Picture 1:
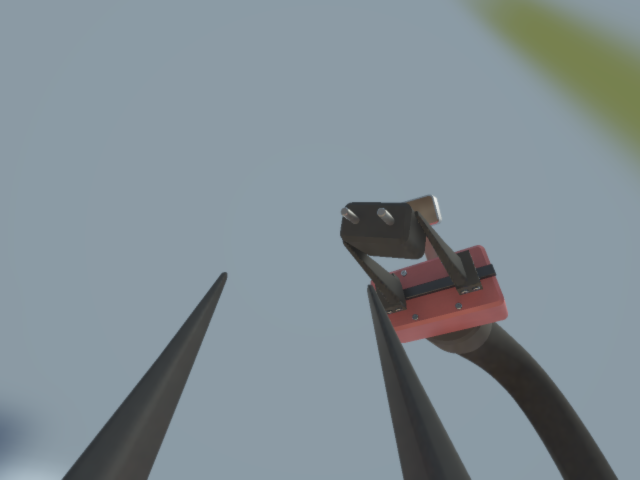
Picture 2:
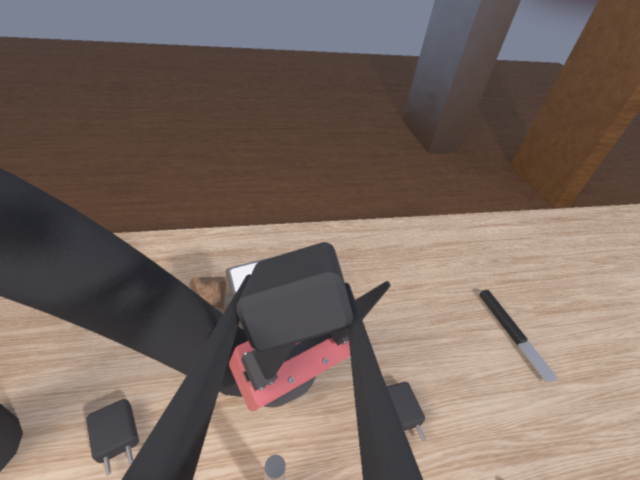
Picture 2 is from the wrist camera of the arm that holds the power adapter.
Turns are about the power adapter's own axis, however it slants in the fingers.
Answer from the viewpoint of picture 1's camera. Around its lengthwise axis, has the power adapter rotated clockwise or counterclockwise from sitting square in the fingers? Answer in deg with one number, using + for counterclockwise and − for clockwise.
-23

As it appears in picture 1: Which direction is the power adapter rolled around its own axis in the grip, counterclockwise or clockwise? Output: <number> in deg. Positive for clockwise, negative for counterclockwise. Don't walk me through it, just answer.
23
